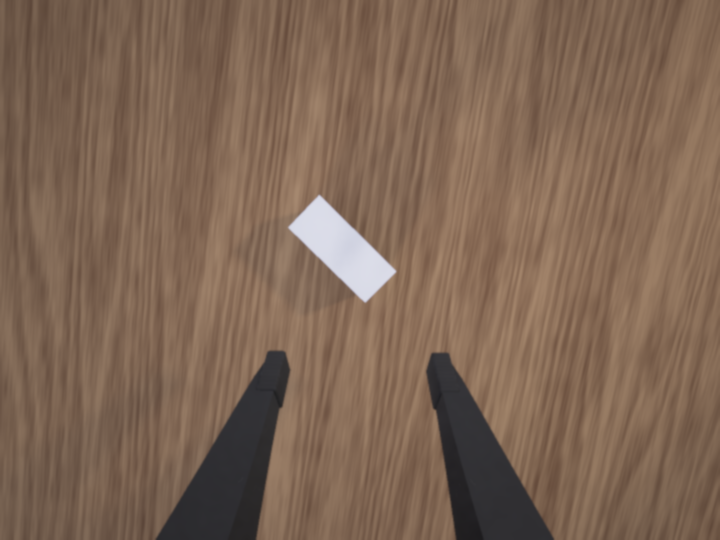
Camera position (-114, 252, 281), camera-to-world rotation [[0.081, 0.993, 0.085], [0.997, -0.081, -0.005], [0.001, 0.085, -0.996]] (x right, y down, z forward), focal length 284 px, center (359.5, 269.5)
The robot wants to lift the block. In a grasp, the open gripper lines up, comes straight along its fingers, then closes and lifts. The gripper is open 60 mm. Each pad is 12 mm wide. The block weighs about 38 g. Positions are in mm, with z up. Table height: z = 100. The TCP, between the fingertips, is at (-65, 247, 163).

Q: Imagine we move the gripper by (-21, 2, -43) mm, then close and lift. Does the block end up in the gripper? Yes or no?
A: No

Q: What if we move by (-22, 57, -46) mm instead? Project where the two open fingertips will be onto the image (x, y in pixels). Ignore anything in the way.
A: (400, 284) and (503, 285)

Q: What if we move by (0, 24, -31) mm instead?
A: (346, 333) and (458, 335)

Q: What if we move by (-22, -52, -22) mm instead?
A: (191, 308) and (311, 310)

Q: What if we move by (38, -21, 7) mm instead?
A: (244, 459) and (388, 461)
